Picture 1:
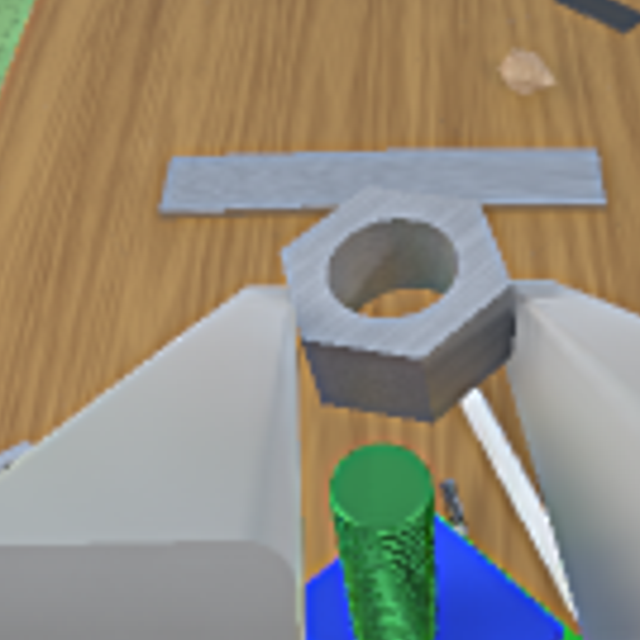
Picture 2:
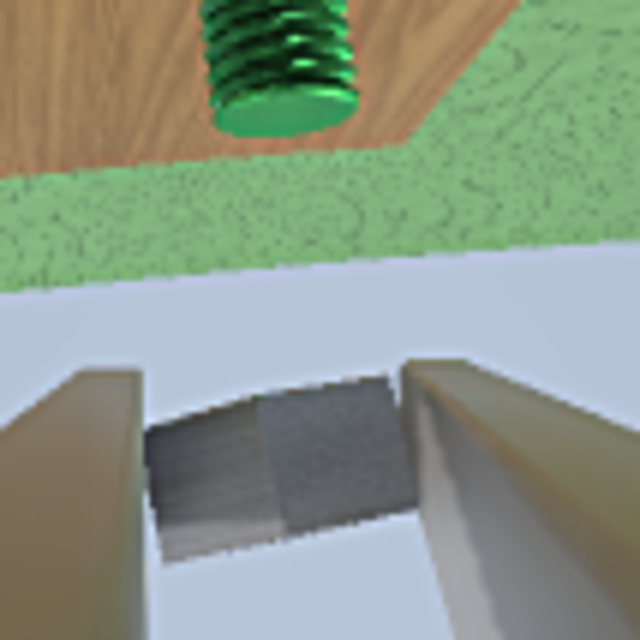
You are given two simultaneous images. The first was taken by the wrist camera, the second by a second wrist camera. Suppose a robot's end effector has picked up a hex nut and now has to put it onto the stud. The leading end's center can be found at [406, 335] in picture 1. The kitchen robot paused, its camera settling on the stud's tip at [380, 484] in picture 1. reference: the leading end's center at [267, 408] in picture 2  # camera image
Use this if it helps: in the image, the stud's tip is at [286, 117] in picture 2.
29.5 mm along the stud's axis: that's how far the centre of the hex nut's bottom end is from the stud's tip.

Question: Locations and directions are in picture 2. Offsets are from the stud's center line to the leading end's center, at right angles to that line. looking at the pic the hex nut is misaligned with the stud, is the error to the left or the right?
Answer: to the left
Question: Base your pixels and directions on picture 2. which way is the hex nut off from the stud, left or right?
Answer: left
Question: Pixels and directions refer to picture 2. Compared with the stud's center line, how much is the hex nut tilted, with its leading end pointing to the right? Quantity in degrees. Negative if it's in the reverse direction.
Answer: -5
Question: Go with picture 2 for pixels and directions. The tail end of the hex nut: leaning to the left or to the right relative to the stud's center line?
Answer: Right
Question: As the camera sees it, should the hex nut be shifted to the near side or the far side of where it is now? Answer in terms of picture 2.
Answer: the near side
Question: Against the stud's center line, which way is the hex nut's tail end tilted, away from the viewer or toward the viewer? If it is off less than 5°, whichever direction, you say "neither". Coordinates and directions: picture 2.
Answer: neither
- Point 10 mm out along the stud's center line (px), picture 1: [376, 447]
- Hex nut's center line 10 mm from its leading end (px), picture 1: [396, 286]
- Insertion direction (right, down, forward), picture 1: [0.02, 0.59, 0.81]
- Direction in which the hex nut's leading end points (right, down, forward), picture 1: [0.11, 0.58, 0.81]
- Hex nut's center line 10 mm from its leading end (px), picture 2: [287, 503]
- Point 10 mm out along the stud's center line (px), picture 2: [298, 210]
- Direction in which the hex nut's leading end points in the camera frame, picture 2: [-0.21, -0.98, 0.03]
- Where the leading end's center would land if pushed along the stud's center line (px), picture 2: [234, 133]
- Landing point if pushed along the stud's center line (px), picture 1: [413, 459]
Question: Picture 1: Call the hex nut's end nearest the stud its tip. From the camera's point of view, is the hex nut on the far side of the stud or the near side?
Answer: The far side
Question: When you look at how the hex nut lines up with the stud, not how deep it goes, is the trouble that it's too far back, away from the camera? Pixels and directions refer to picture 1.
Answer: Yes
